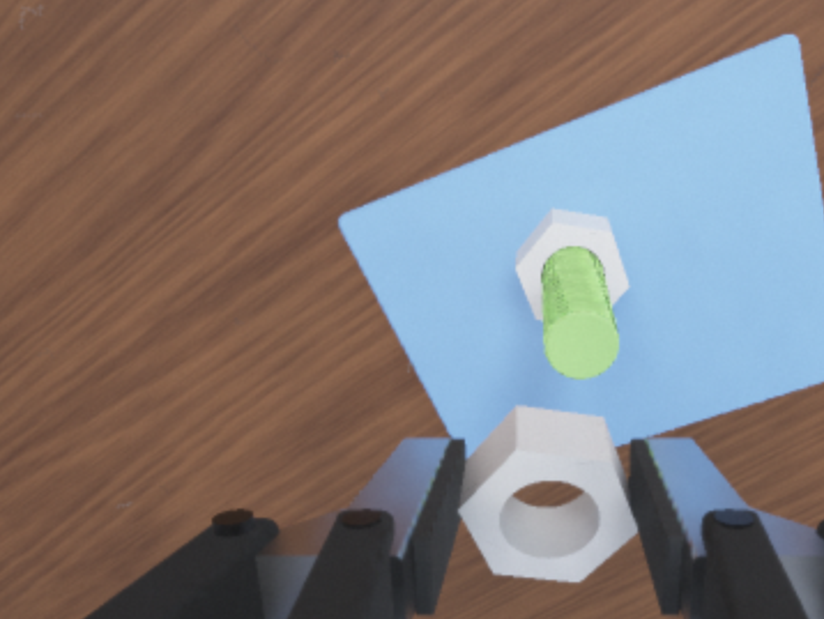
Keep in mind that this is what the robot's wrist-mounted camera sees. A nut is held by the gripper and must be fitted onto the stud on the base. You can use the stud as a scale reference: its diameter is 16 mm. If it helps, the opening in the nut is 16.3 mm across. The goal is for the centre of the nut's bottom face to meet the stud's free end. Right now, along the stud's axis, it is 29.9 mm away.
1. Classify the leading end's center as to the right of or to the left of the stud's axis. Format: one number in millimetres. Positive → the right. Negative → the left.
-8.4
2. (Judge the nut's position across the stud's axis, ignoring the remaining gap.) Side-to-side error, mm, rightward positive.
-8.4 mm
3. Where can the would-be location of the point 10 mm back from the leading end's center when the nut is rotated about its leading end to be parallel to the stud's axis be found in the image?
(547, 506)
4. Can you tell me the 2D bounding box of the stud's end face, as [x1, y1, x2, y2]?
[546, 314, 617, 378]
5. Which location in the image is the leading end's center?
(547, 471)
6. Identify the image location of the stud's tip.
(582, 347)
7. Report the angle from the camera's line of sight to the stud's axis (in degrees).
25
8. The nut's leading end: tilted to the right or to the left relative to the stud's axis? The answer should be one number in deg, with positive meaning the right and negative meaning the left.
-1
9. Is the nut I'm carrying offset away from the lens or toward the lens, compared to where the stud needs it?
It's offset away from the lens.
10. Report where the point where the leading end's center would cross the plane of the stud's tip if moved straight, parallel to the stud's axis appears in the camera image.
(545, 391)
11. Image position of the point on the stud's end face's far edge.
(583, 378)
